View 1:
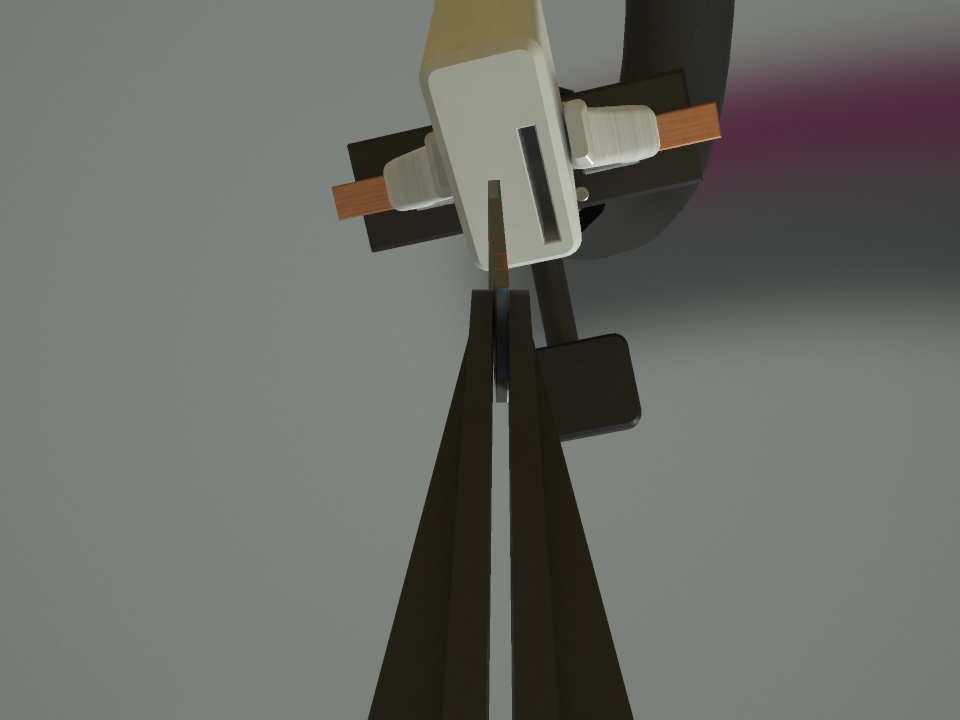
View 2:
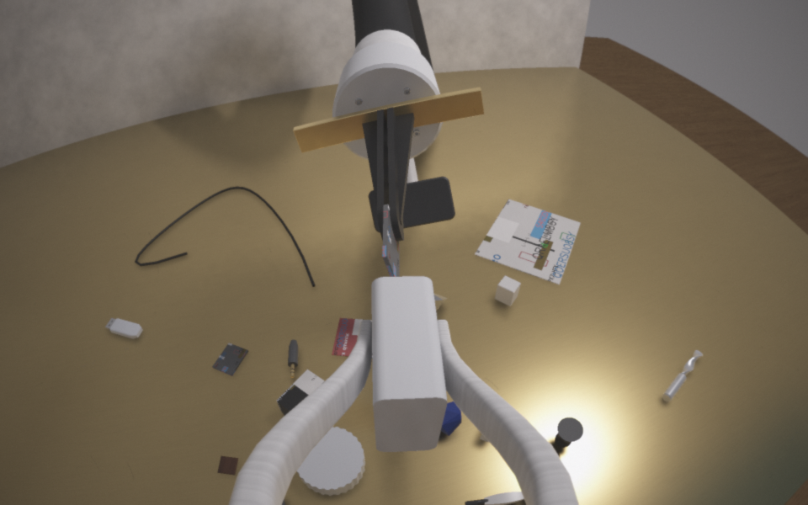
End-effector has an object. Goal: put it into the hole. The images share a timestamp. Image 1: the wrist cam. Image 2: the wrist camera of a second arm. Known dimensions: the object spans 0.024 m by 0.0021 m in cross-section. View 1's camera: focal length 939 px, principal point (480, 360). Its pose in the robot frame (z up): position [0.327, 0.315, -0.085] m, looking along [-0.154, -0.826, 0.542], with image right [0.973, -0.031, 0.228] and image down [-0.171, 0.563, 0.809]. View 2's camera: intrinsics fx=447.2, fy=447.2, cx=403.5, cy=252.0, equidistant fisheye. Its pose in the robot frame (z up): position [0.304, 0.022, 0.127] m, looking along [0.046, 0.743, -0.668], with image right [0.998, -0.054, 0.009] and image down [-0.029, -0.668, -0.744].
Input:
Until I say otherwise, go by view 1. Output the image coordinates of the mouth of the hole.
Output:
(539, 187)

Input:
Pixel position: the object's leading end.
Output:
(493, 237)

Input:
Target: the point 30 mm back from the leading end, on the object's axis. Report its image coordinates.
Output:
(501, 340)

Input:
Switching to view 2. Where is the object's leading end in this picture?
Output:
(391, 274)

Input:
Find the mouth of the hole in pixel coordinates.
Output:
(415, 302)

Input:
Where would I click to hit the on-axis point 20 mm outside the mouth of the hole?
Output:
(411, 267)

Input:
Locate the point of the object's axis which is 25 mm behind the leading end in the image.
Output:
(391, 232)

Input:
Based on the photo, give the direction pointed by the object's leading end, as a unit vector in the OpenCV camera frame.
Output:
[0.02, 0.75, -0.66]

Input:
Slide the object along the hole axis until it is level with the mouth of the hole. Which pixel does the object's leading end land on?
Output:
(392, 302)

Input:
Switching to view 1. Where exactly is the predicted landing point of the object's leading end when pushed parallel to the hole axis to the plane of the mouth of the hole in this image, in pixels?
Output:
(494, 198)

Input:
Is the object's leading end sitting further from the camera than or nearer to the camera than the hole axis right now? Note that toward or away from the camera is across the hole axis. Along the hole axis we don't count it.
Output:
further

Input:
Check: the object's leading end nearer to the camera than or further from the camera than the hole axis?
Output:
further

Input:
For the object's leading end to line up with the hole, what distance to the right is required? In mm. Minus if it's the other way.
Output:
8.9

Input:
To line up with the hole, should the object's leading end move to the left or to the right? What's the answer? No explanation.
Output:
right

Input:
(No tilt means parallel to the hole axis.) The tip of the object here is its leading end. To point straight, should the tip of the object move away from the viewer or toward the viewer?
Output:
away

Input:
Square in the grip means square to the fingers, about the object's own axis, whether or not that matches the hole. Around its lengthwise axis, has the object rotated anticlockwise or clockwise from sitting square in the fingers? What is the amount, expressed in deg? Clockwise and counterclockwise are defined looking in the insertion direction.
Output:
0°

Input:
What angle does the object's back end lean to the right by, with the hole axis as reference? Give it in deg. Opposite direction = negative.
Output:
3

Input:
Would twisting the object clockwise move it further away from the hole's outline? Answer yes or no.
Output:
Yes

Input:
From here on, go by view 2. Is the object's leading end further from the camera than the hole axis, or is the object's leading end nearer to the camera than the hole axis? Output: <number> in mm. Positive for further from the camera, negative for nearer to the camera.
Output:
-1.0

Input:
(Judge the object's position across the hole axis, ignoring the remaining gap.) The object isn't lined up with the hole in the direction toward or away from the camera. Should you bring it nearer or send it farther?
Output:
Farther

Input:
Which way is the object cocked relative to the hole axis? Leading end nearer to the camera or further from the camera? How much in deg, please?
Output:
further, 5°

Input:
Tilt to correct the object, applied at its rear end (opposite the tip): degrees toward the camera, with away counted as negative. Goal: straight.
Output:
-5°

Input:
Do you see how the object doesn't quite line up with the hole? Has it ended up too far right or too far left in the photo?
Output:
It's ended up too far left.

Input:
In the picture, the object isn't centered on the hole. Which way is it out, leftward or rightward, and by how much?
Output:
Leftward, 9.1 mm

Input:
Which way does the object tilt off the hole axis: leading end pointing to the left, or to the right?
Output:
left

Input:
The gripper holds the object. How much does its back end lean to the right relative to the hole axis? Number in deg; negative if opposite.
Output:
2
